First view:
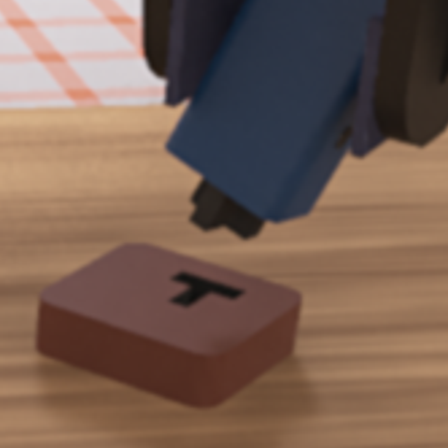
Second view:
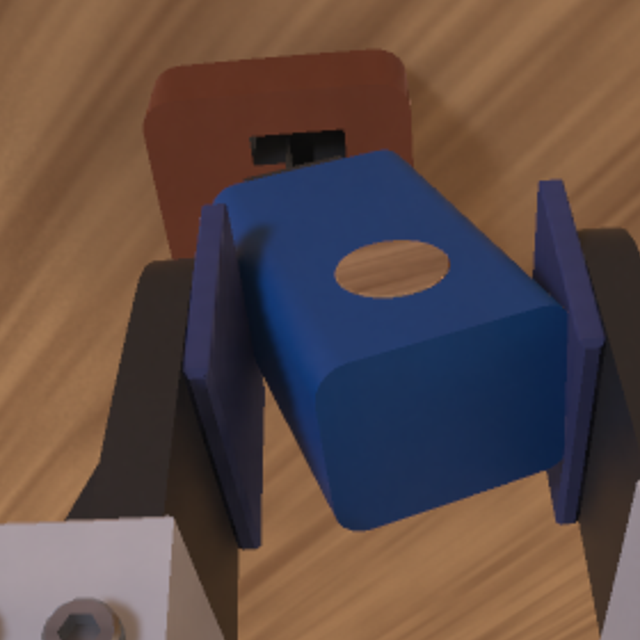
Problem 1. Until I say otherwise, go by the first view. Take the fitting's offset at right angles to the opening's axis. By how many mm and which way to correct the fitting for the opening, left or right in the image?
0.9 mm left

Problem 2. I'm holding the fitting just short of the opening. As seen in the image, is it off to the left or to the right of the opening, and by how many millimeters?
To the right, 0.9 mm

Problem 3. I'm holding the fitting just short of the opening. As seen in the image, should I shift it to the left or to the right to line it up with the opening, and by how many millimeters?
To the left, 0.9 mm

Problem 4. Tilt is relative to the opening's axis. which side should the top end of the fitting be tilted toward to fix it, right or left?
left

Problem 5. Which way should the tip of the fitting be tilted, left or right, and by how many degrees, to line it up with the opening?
Right, 22 degrees

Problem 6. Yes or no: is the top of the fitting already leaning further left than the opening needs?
no

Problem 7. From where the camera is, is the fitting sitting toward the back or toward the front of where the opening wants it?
back

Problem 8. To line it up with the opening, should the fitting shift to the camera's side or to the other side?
the camera's side
